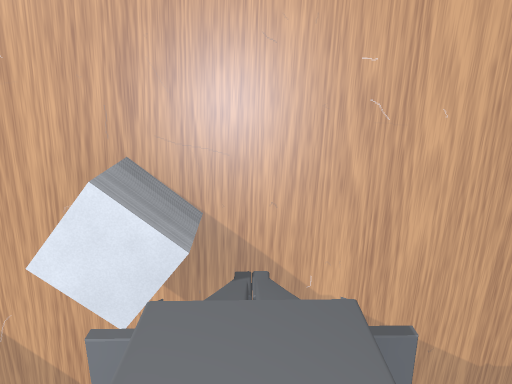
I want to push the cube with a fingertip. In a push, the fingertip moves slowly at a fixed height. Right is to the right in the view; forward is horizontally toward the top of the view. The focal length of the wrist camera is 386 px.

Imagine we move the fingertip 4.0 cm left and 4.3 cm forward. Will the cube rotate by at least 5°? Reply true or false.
true

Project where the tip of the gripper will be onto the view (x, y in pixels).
[153, 192]

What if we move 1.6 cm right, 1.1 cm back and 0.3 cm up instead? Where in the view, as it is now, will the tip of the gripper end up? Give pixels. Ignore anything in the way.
[287, 309]
